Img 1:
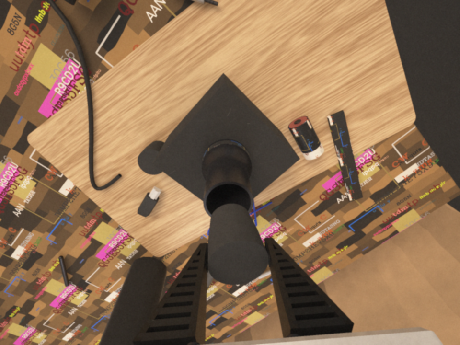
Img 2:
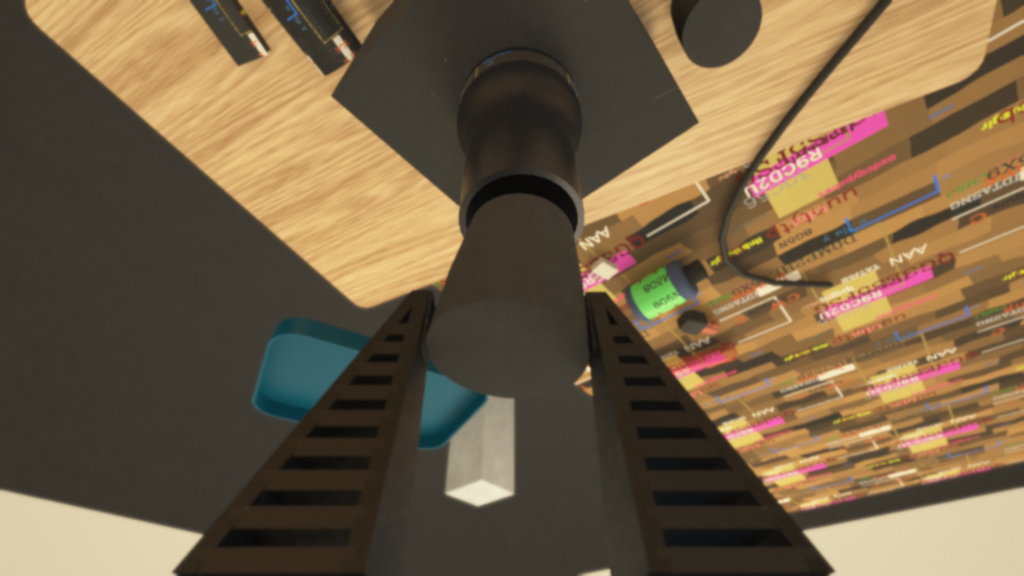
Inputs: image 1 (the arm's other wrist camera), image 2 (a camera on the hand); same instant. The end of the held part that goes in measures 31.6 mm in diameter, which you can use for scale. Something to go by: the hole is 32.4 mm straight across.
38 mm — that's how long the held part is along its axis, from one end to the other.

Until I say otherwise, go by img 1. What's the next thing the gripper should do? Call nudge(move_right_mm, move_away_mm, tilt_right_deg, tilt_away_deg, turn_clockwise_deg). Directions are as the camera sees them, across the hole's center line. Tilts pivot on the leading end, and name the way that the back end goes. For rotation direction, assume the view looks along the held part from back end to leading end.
nudge(-0.6, -5.2, -5, 0, 0)
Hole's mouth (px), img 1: (228,203)
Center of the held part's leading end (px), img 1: (230,220)
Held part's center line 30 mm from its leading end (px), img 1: (236,253)
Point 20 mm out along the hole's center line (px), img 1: (229,221)
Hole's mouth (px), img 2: (521,222)
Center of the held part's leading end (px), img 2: (521,237)
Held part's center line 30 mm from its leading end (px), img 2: (510,326)
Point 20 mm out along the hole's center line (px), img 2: (522,271)
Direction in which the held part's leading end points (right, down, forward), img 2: [0.09, -0.73, 0.68]
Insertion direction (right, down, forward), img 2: [0.00, -0.73, 0.68]
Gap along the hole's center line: 13 mm
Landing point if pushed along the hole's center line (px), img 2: (520,207)
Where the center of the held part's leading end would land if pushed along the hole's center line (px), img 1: (229,209)
